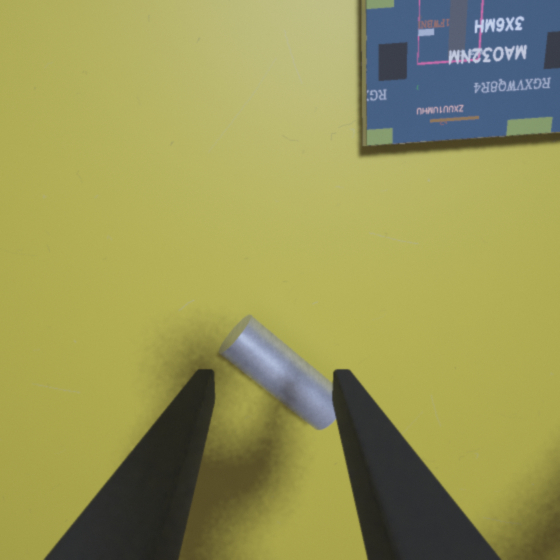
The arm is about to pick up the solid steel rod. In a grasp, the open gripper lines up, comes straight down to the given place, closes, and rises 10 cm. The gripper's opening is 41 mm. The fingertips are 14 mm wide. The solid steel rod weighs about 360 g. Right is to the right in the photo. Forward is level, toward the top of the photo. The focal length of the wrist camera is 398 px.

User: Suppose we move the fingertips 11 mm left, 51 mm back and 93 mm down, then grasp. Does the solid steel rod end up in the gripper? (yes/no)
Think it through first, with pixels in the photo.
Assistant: Open fingertips: (222, 376) and (289, 376)
Their height above the table: 9 mm
Way in: a finger hits the solid steel rod at (291, 391).
Answer: no

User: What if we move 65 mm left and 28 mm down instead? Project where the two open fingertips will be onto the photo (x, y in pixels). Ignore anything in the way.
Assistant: (66, 350) and (166, 350)

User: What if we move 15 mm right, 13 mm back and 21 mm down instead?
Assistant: (260, 384) and (361, 384)

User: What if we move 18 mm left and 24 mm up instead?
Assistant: (140, 430) and (282, 430)

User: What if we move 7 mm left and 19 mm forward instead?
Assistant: (190, 335) and (313, 336)
